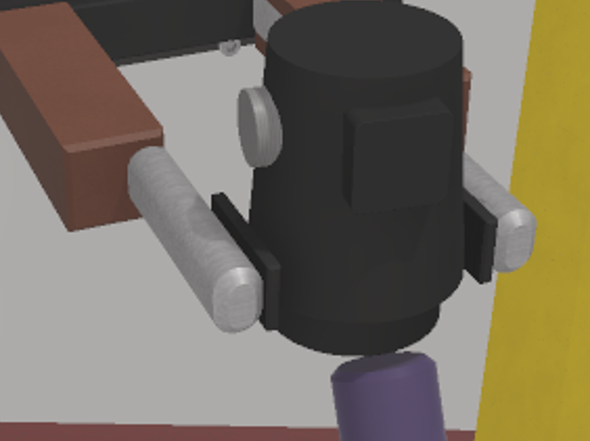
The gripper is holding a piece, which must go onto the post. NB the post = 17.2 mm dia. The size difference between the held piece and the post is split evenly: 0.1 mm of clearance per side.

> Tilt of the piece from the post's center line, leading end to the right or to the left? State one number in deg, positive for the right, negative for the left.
-9

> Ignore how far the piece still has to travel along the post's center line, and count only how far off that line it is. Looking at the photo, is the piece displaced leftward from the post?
Yes

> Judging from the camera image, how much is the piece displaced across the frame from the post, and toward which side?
4 mm toward the left

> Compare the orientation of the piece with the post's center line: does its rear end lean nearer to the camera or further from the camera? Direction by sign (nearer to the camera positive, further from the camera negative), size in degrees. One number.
25

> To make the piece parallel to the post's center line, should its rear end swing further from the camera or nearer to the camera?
Further

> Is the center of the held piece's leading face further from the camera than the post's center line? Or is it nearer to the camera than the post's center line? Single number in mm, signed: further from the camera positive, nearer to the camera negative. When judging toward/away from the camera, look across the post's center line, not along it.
7

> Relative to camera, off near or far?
Far

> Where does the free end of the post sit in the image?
(381, 361)

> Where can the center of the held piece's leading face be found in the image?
(351, 307)

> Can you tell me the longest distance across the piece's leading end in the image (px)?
176

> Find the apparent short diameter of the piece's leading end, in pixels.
96

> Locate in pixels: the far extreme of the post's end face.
(380, 353)

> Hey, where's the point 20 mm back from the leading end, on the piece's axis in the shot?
(356, 201)

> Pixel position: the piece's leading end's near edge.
(351, 357)

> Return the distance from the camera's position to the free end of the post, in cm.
24.6 cm

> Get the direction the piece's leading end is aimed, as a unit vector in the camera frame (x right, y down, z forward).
[0.01, 0.81, 0.58]

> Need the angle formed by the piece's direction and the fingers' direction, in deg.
90

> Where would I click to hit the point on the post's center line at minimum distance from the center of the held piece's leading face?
(374, 310)

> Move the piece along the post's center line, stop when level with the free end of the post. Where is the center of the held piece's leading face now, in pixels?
(358, 356)

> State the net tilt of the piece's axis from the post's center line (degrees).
27
